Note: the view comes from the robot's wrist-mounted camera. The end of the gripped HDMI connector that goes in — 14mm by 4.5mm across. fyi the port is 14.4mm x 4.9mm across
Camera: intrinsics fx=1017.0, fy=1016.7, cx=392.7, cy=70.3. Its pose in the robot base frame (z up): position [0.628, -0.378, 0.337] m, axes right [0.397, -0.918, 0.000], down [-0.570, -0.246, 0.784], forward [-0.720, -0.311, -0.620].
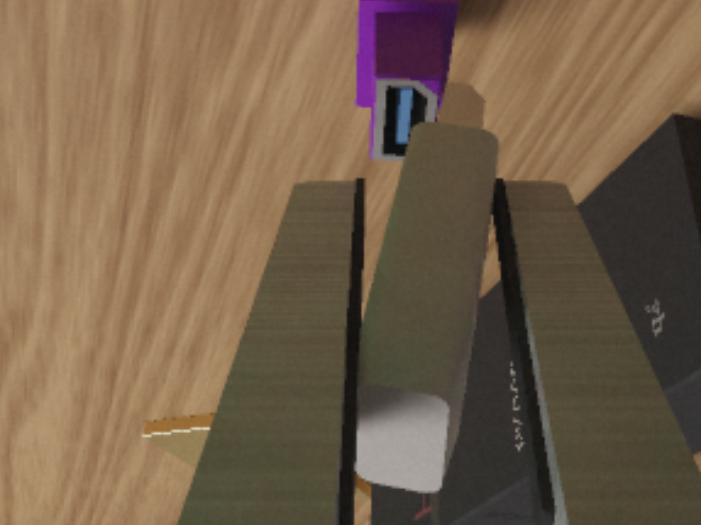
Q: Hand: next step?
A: Tilt the gripped HDMI connector's tail end 10.3 degrees right and 12.3 degrees to the far side, pivoting on its tip. Twist it 2.6 degrees clockwise, as seen from its tail end. Shift the gripped HDMI connector 6.9 mm left and 3.8 mm to the far side. Then slide it straight in.
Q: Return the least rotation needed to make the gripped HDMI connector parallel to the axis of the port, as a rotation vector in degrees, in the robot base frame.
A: [15, -6, 0]
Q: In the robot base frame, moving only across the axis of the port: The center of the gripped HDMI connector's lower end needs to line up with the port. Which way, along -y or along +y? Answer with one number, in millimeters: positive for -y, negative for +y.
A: -4.5
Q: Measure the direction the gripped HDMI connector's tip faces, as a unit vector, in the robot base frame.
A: [-0.11, -0.25, -0.96]
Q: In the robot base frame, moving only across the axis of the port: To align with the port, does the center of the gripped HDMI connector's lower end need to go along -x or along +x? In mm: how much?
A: 6.4 mm -x
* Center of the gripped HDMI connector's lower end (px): (463, 128)
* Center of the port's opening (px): (404, 122)
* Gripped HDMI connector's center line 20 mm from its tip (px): (435, 262)
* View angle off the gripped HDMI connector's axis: 43.3 degrees
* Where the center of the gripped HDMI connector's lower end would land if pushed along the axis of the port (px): (461, 102)
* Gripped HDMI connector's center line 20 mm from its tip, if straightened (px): (471, 287)
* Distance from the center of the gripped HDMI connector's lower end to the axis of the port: 7.8 mm
